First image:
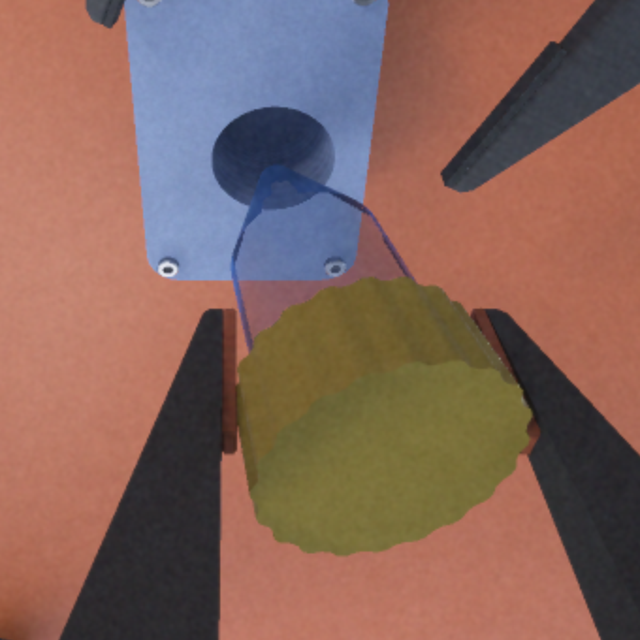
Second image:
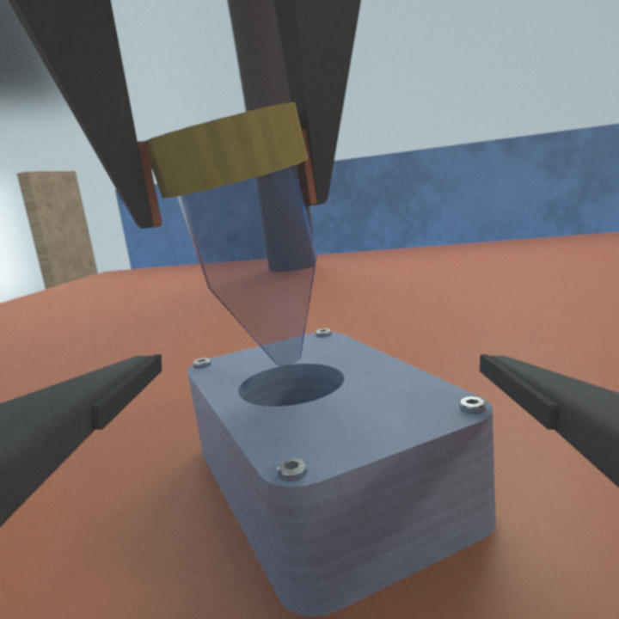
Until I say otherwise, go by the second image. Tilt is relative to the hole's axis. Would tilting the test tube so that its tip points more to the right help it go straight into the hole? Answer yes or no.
no
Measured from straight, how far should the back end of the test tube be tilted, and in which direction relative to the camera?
5°, away from the camera
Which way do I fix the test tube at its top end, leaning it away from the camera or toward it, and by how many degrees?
Away from the camera, 5°
